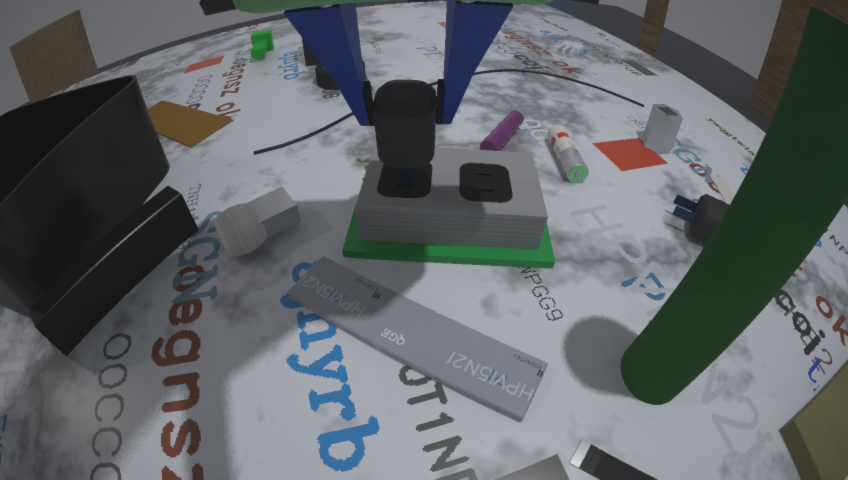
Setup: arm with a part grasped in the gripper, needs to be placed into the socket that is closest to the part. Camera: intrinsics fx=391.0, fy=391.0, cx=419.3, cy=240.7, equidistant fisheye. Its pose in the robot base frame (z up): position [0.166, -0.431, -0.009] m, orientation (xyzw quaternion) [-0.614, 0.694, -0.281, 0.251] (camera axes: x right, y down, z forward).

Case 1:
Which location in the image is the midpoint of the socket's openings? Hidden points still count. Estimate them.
(405, 177)
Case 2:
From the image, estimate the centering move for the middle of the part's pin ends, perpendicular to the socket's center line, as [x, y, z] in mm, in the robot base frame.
[1.7, 1.0, 0.0]
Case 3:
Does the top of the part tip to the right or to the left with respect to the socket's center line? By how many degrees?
Left, 0.6°
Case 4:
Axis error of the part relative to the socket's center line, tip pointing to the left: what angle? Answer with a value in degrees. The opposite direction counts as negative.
-0.6
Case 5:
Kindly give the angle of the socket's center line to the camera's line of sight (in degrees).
53.7°
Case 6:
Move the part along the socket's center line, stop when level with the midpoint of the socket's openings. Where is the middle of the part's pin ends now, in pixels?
(408, 179)
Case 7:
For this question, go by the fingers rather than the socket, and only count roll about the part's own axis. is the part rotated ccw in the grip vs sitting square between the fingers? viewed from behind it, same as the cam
no
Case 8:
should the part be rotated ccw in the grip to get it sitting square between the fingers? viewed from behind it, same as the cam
yes
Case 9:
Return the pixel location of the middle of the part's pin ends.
(407, 174)
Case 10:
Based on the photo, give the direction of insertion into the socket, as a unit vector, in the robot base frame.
[0.00, 0.00, -1.00]
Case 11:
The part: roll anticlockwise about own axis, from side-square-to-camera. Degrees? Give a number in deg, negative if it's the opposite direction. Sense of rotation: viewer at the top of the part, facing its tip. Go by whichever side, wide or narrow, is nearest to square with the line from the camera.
-7.2
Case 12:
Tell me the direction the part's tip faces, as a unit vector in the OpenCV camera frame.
[0.01, 0.57, 0.82]
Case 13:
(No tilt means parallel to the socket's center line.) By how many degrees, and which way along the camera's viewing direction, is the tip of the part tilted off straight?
9.8° away from the camera
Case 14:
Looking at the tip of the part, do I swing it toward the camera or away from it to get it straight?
Toward
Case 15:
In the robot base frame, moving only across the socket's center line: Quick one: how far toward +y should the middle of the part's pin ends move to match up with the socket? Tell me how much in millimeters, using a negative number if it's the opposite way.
+1.0
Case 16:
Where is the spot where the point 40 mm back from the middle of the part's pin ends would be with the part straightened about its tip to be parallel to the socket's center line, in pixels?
(405, 98)
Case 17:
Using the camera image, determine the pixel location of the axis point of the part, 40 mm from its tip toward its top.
(405, 106)
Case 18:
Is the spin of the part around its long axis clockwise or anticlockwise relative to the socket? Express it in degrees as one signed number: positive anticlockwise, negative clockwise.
0.0
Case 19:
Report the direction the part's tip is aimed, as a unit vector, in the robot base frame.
[0.17, -0.02, -0.99]
